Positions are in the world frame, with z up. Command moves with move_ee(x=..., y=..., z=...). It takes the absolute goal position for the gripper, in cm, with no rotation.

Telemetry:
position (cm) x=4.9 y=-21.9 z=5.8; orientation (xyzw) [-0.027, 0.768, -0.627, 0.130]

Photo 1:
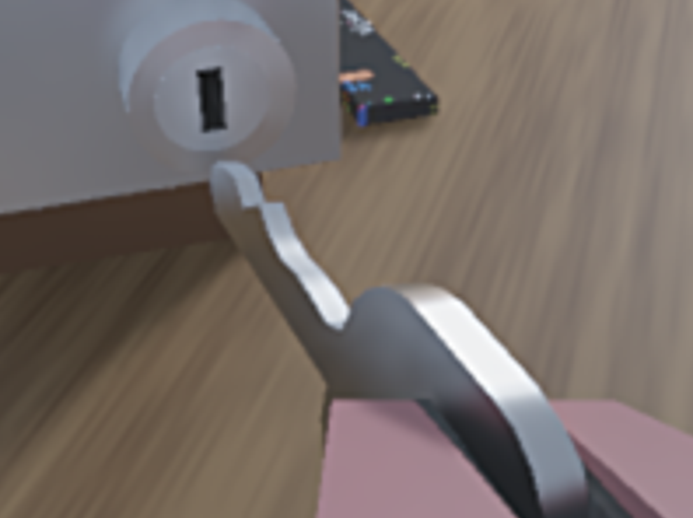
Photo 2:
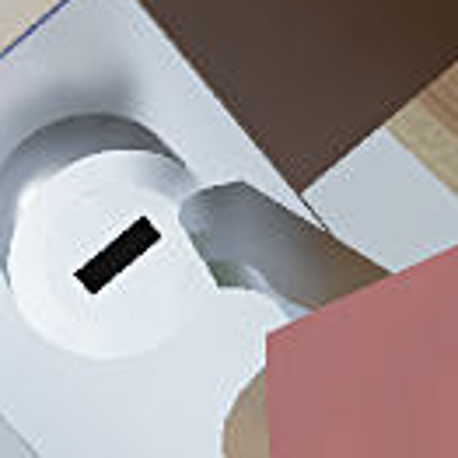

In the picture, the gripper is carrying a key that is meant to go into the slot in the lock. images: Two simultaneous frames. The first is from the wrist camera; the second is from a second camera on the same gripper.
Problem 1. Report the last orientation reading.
[-0.027, 0.768, -0.627, 0.130]
